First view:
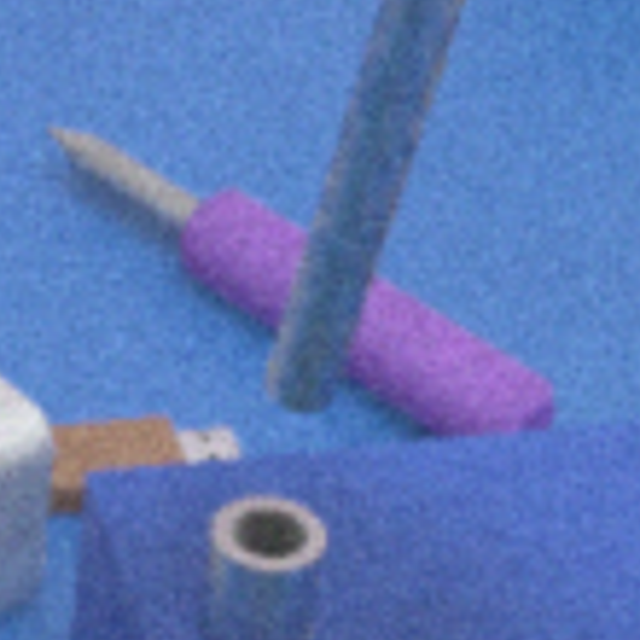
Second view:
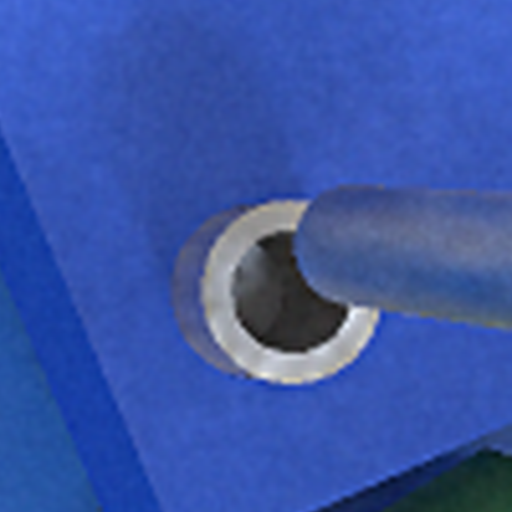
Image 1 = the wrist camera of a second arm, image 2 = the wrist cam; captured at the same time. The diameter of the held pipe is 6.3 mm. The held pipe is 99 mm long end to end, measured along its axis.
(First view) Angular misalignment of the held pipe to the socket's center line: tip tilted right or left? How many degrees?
left, 7.3°
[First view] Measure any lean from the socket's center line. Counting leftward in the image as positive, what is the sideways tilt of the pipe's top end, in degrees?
-7.3°
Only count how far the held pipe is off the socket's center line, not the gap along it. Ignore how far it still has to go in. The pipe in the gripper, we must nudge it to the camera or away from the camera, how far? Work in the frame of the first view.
To the camera, 2.5 mm.
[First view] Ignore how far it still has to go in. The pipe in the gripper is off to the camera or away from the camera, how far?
Away from the camera, 2.5 mm.
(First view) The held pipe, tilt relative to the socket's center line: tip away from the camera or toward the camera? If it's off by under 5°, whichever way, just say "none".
none
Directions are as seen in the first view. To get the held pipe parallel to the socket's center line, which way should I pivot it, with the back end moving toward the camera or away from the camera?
away
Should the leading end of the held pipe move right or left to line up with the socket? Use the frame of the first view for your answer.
left
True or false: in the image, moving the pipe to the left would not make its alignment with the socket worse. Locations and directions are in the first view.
True
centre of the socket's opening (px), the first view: x=268, y=533
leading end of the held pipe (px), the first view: x=298, y=389
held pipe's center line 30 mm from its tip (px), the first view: x=388, y=107
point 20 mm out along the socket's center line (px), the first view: x=295, y=352
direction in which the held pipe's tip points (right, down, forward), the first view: [-0.15, 0.66, 0.74]
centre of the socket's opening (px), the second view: x=292, y=291
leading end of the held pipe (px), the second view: x=352, y=244
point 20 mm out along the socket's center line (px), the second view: x=362, y=293
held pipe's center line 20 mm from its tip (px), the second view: x=489, y=258
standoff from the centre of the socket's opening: 14.3 mm
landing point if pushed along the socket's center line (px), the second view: x=302, y=246
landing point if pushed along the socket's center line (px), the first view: x=279, y=516
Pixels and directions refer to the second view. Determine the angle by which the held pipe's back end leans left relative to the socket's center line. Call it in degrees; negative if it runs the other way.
-7.4
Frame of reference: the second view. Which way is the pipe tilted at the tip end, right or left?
Left
